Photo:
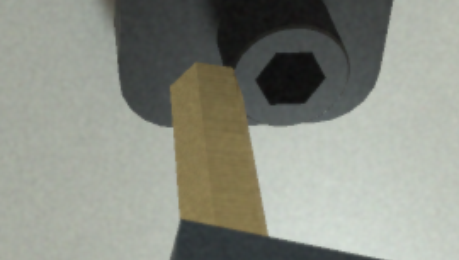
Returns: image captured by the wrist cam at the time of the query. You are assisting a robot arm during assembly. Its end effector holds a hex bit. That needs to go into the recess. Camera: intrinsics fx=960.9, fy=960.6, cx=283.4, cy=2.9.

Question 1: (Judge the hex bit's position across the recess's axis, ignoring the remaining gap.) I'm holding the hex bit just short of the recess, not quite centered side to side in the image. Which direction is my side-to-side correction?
Rightward.

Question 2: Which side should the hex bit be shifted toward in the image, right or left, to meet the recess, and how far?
Right, 10 mm

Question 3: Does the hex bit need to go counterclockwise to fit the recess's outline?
Yes

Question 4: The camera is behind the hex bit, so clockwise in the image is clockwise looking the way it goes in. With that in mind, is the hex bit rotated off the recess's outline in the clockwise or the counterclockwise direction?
It's rotated off in the clockwise direction.

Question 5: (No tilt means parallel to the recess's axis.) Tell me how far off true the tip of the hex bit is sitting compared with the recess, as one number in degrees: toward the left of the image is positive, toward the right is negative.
-3°

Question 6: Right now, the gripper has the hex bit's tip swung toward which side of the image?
Right

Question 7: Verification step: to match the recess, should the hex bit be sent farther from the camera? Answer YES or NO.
YES

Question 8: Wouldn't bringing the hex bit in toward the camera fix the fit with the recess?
No

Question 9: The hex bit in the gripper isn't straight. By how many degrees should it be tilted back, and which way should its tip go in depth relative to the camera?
2°, tip toward the camera

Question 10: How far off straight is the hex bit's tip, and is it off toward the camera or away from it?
2°, away from the camera

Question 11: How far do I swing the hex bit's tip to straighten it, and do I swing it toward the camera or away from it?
2°, toward the camera
